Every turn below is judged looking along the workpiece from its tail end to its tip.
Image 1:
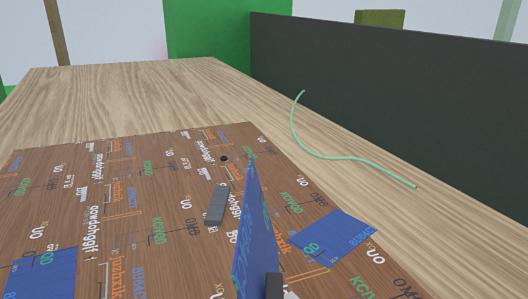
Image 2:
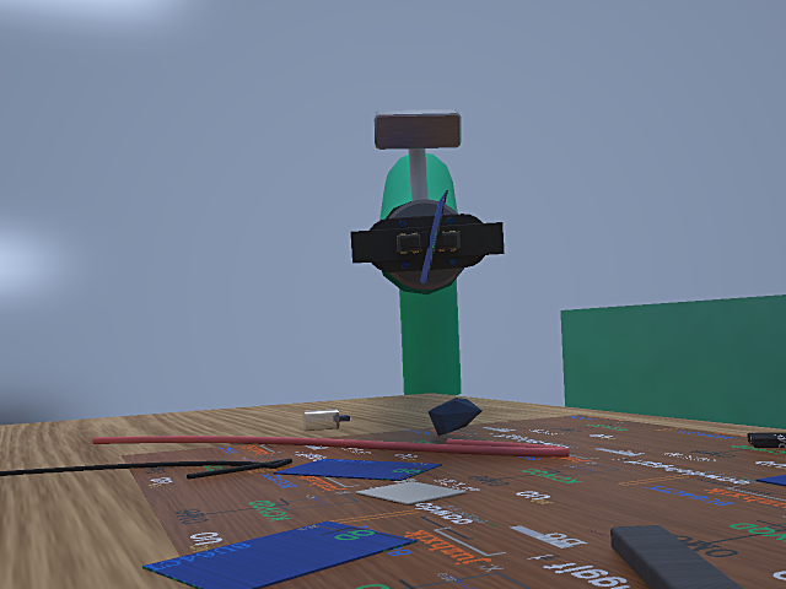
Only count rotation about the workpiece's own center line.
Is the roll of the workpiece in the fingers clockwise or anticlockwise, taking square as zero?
anticlockwise

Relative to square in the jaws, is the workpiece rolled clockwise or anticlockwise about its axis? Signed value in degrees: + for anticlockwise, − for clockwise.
16
